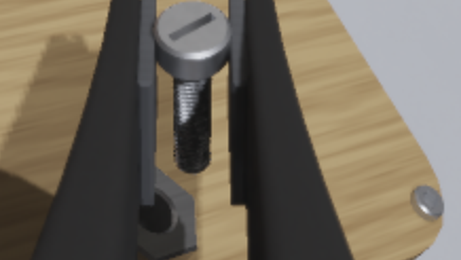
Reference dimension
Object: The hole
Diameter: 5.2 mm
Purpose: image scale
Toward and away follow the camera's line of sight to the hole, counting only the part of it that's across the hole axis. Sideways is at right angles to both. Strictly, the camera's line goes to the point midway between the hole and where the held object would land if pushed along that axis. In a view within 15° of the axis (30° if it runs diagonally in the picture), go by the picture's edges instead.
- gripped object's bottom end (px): (192, 159)
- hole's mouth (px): (153, 209)
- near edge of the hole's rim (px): (141, 222)
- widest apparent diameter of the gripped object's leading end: 38 px
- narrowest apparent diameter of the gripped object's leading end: 30 px
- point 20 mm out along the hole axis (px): (248, 111)
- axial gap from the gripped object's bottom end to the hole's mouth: 9.9 mm
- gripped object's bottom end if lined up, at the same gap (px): (199, 162)
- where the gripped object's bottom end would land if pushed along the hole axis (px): (147, 207)

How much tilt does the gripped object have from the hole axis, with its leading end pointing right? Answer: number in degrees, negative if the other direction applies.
25

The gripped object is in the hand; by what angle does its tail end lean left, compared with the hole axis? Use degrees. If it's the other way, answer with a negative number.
25

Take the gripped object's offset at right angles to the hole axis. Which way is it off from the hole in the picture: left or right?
Left

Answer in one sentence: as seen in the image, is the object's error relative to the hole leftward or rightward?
Its error is leftward.
